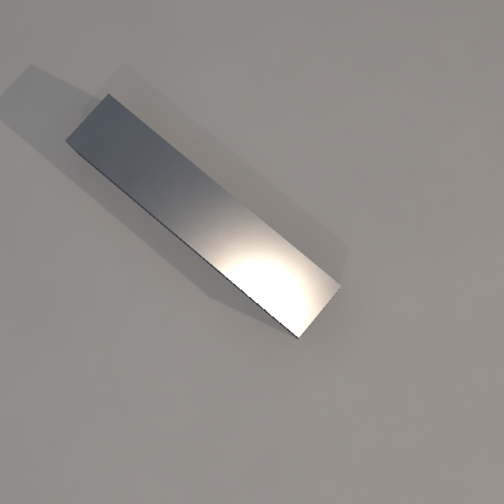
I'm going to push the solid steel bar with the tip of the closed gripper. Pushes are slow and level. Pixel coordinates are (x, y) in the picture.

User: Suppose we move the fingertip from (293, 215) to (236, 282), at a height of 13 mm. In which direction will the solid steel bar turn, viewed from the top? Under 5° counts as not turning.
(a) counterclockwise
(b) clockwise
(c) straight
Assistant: b
